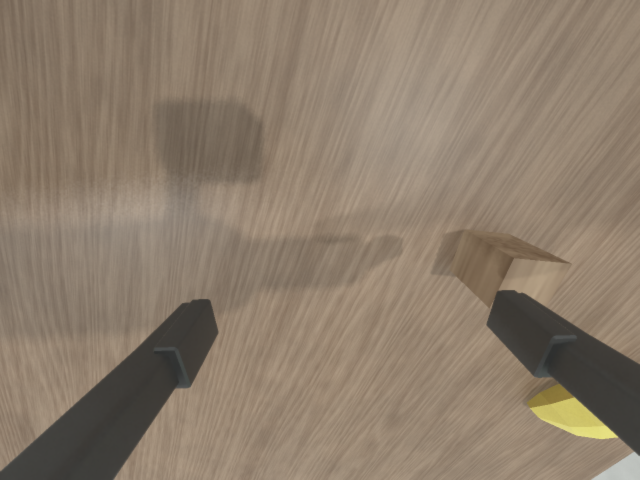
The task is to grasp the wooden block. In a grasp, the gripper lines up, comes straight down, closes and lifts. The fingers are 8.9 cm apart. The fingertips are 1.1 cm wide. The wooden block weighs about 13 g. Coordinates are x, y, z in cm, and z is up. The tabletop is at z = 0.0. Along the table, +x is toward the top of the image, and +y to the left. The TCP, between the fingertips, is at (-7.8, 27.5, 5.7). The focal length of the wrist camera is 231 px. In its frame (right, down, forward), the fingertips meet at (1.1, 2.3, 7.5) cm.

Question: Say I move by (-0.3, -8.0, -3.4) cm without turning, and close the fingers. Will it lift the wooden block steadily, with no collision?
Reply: Yes
